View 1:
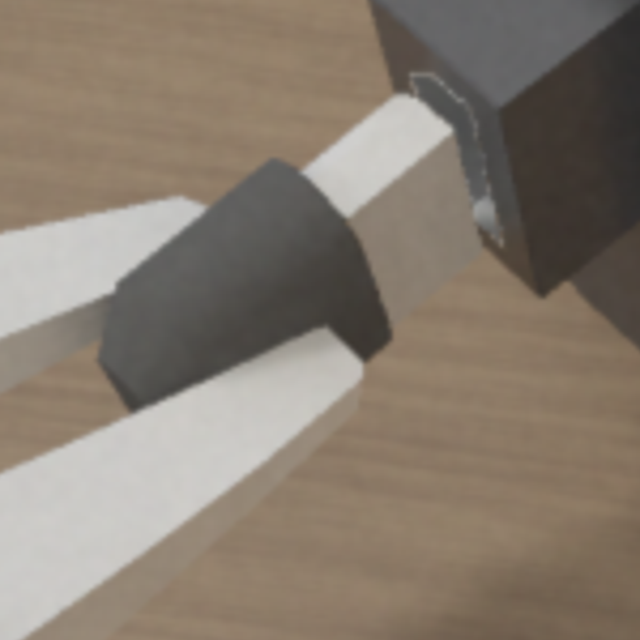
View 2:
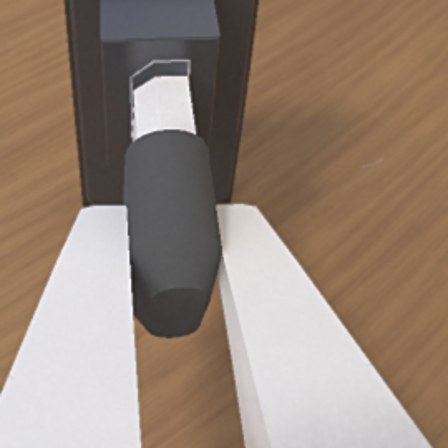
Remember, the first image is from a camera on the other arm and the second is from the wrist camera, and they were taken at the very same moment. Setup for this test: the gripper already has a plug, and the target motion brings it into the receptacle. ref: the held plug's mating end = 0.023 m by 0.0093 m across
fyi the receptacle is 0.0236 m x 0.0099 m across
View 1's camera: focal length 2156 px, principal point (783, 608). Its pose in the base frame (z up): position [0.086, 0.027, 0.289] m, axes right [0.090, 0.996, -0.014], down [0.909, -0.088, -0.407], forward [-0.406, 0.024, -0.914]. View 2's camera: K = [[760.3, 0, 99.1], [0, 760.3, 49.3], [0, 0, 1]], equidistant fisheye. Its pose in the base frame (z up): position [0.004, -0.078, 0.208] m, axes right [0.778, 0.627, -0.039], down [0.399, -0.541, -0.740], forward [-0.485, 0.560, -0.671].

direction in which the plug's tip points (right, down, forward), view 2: [-0.03, -0.69, 0.72]
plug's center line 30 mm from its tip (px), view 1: (219, 347)
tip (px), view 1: (440, 165)
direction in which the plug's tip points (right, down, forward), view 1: [0.70, -0.66, 0.26]
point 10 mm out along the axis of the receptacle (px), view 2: (162, 148)
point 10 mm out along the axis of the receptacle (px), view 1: (382, 208)
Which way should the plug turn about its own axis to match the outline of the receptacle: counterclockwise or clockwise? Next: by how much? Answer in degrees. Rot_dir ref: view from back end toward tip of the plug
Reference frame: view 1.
counterclockwise, 2 degrees
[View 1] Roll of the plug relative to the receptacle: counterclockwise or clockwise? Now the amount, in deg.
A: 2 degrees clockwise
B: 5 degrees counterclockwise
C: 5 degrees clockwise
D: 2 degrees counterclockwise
A
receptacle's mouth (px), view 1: (455, 152)
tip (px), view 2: (157, 118)
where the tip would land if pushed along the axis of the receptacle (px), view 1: (454, 155)
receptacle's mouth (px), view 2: (159, 107)
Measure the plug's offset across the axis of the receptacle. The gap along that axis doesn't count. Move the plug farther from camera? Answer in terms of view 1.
No
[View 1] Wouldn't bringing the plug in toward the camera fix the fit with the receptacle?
Yes
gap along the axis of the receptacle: 1.9 mm
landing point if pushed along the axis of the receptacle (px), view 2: (156, 111)
